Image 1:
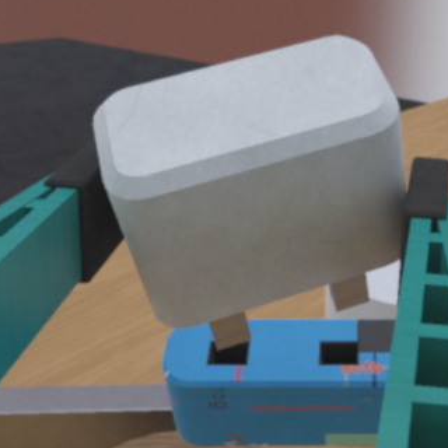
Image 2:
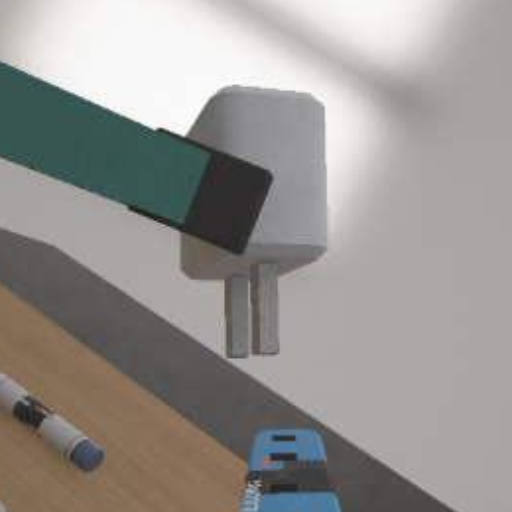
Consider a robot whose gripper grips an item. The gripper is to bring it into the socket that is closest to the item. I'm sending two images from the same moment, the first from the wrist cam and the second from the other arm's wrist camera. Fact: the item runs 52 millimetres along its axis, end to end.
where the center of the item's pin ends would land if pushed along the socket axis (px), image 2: [252, 450]
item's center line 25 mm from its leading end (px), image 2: [248, 242]

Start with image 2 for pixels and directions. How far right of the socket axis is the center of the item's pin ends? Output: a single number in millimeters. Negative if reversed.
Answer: -6.8

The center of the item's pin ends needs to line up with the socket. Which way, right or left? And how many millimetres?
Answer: 6.8 mm right

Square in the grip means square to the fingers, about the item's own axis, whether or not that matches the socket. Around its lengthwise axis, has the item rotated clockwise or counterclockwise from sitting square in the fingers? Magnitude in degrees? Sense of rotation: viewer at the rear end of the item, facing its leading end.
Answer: 25 degrees counterclockwise

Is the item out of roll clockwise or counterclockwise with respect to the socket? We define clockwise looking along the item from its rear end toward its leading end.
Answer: counterclockwise
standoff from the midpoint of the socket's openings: 20.4 mm
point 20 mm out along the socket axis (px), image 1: [278, 290]
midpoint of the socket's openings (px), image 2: [283, 446]
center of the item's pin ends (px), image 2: [250, 356]
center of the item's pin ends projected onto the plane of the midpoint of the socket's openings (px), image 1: [297, 382]

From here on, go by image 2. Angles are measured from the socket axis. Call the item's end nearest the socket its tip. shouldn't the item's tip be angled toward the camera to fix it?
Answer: no

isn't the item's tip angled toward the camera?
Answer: yes
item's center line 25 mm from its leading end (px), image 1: [271, 226]
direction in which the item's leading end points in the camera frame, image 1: [0.05, 0.74, 0.67]
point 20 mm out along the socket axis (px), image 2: [281, 357]

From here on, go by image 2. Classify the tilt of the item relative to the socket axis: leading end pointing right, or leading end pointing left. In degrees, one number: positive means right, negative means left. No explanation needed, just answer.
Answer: 0
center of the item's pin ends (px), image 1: [292, 318]
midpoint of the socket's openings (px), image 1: [284, 353]

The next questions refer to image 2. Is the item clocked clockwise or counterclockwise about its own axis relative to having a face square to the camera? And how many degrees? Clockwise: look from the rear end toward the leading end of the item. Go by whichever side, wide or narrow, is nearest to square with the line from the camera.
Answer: 16 degrees counterclockwise

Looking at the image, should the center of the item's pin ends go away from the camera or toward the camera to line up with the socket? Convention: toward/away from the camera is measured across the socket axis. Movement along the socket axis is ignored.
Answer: away

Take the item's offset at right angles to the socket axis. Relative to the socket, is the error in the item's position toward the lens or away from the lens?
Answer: Toward the lens

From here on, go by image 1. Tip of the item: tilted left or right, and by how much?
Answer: Right by 5°

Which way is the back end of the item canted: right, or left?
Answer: It's canted left.
